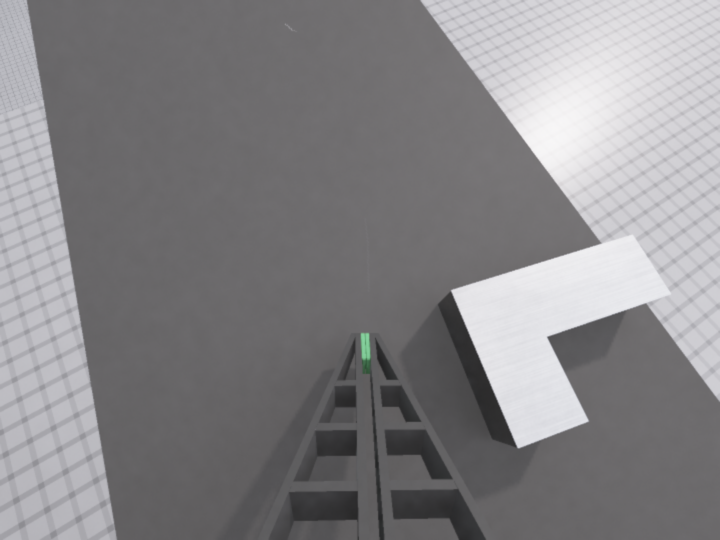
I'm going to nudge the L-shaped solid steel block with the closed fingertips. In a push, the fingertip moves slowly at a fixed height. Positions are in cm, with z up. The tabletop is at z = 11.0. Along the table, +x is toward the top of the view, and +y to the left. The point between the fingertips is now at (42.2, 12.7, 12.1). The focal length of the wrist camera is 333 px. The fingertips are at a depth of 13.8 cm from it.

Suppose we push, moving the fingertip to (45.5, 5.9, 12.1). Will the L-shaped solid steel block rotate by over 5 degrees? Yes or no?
Yes

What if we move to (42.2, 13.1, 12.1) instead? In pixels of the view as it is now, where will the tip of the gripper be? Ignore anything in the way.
(354, 340)

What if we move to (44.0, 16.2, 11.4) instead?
(285, 300)

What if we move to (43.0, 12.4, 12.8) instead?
(372, 319)
